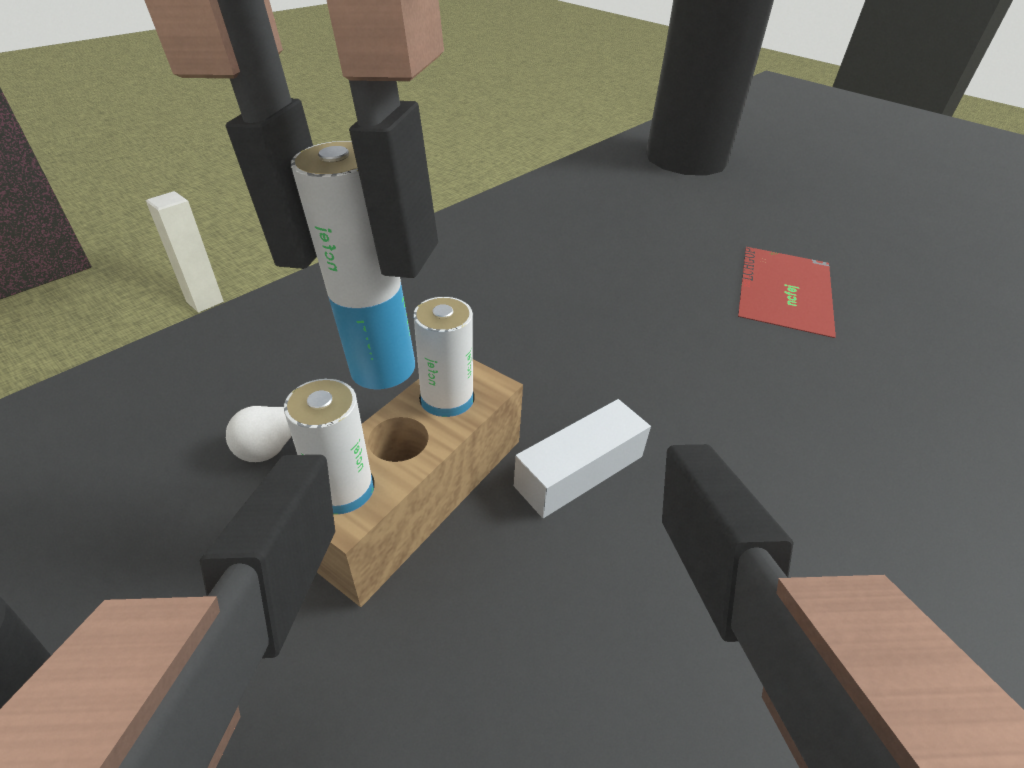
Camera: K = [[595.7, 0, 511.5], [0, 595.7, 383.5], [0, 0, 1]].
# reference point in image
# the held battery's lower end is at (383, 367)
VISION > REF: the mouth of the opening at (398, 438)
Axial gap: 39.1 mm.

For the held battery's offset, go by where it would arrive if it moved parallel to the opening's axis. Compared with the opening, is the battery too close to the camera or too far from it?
Too close
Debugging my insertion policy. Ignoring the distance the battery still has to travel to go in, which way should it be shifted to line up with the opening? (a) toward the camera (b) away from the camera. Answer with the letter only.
b
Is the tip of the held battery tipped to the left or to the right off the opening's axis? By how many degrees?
right, 4 degrees
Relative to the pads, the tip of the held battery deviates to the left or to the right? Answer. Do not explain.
left
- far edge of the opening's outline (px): (395, 417)
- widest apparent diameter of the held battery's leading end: 65 px
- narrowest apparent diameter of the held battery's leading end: 42 px
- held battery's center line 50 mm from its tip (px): (351, 230)
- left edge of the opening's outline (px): (368, 443)
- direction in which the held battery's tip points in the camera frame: [0.02, 0.72, 0.69]
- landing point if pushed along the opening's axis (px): (394, 446)
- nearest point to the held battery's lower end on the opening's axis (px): (387, 360)
